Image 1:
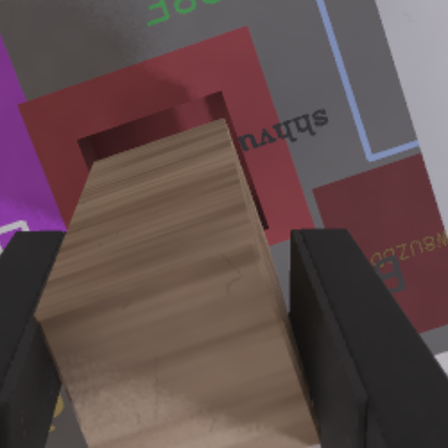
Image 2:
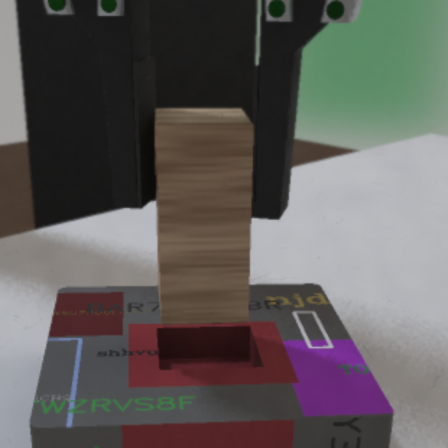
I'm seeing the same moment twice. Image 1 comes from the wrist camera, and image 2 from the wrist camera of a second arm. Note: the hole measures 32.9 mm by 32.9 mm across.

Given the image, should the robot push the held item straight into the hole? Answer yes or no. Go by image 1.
Yes. It's lined up and straight, so guide it straight in.
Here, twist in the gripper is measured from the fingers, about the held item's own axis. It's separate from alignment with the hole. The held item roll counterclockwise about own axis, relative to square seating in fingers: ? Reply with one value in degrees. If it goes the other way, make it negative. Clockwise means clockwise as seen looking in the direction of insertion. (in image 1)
19
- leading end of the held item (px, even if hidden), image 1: [181, 201]
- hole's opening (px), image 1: [174, 184]
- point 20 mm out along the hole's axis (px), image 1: [172, 219]
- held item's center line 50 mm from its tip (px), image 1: [182, 336]
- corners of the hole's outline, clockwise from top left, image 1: [76, 139], [221, 90], [269, 228], [128, 275]
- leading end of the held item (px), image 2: [201, 308]
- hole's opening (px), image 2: [207, 346]
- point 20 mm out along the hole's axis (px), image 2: [208, 290]
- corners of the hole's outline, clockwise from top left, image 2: [156, 327], [250, 325], [263, 367], [159, 369]
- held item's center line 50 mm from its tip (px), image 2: [201, 150]
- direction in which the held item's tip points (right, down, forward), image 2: [-0.02, 0.89, 0.45]
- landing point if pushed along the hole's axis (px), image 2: [201, 347]
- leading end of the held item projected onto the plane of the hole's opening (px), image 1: [182, 177]
